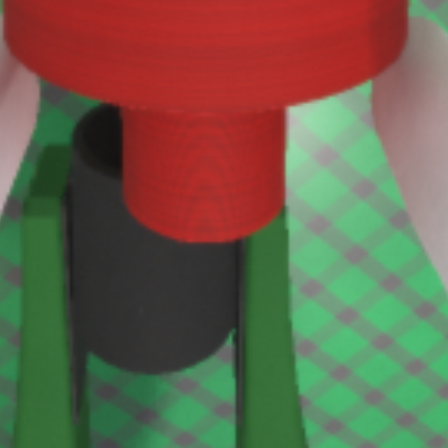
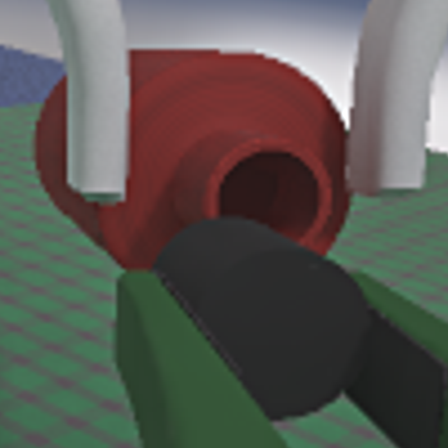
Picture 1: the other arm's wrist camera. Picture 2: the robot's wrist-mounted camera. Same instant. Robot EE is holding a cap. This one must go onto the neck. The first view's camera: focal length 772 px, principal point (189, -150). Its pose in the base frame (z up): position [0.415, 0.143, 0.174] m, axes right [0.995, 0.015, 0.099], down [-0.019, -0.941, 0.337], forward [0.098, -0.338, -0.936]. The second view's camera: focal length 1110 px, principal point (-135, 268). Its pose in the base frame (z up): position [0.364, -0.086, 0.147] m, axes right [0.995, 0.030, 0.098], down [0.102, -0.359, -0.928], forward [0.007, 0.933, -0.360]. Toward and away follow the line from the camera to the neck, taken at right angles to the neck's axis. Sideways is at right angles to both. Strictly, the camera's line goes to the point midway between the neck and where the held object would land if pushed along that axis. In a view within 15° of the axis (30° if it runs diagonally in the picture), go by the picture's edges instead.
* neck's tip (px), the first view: (204, 190)
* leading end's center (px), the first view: (156, 131)
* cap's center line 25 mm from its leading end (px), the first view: (155, 294)
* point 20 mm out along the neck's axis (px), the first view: (203, 338)
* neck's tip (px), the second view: (268, 201)
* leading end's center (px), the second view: (222, 290)
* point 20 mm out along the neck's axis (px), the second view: (320, 222)
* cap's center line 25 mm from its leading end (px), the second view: (276, 332)
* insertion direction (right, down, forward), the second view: [0.01, -0.20, 0.98]
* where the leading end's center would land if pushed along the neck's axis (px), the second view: (221, 289)
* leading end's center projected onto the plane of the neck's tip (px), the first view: (156, 129)

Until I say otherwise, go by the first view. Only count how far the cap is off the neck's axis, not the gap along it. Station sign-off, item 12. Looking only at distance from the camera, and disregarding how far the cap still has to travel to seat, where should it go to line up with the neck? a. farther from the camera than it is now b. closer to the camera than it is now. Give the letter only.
b

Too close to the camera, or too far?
Too far.

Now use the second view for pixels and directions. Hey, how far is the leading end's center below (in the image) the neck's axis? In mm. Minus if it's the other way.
15

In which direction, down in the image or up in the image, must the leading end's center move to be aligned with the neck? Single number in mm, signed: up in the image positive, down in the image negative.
15
